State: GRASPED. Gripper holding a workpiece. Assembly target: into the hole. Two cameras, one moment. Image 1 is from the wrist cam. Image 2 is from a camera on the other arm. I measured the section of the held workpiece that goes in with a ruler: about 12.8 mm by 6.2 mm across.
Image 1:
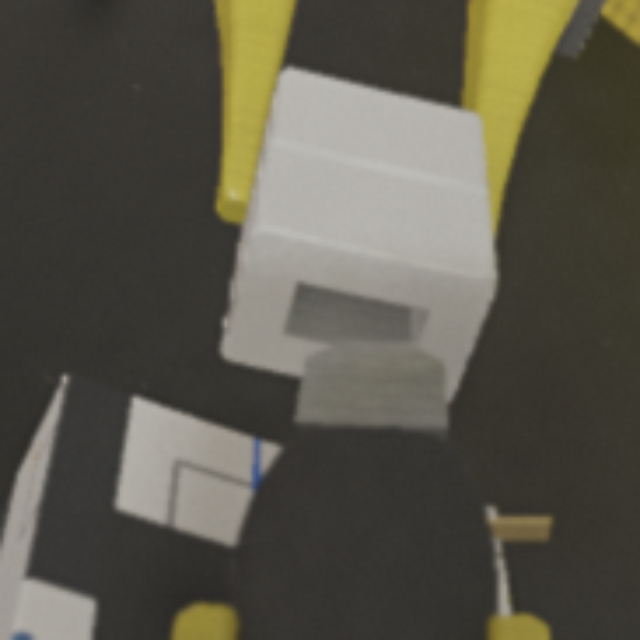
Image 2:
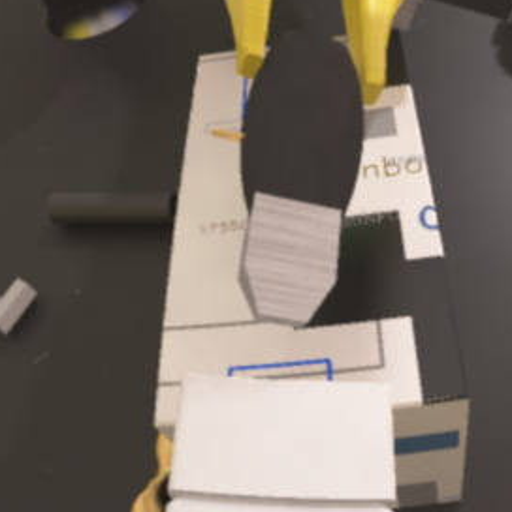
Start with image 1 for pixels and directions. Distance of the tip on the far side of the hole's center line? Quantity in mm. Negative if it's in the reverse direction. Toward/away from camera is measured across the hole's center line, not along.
-5.0
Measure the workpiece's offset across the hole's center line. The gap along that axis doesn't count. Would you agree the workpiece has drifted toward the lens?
Yes
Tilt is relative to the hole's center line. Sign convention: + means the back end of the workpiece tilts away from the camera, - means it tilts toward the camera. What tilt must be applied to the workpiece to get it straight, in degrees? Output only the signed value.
+12.1
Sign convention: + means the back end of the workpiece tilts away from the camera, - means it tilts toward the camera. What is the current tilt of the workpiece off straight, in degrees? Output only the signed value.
-12.1
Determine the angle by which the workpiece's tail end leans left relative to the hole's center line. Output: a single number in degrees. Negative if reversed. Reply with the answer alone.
1.0
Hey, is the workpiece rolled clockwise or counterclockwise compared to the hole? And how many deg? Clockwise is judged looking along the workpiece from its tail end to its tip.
13.2° counterclockwise
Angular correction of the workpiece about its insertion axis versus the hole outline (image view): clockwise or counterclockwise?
clockwise
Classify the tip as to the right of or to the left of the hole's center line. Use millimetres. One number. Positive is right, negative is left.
2.2
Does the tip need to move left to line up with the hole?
Yes
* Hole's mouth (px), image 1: (355, 323)
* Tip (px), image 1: (376, 356)
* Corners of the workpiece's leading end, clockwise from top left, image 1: (341, 340), (411, 343), (410, 371), (341, 369)
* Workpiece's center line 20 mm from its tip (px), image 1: (370, 471)
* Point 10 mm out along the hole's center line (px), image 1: (352, 386)
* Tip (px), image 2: (280, 321)
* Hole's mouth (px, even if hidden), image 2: (285, 408)
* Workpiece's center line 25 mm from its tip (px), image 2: (299, 167)
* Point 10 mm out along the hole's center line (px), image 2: (288, 345)
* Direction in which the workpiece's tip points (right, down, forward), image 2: [-0.06, 0.80, -0.59]
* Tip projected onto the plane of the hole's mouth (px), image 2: (277, 392)
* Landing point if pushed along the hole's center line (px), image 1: (378, 288)
